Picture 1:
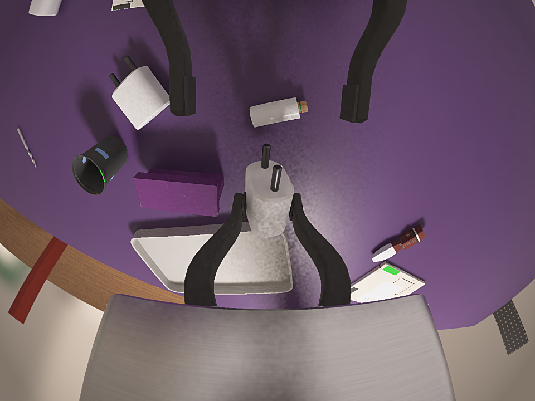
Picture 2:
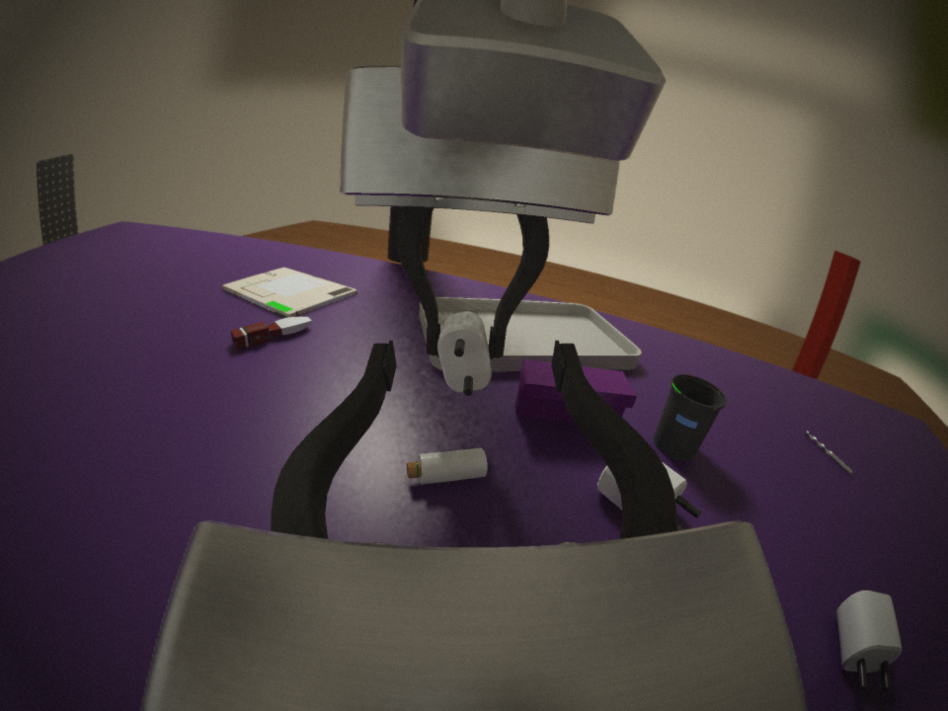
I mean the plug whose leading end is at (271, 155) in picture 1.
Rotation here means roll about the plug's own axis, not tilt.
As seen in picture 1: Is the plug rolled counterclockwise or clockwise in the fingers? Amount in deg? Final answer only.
16 degrees counterclockwise

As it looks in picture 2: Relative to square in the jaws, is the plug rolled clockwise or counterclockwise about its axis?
counterclockwise

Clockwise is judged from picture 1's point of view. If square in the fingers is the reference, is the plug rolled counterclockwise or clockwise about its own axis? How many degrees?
16 degrees counterclockwise

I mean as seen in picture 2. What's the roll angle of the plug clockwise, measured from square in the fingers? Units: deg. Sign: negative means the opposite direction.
-16
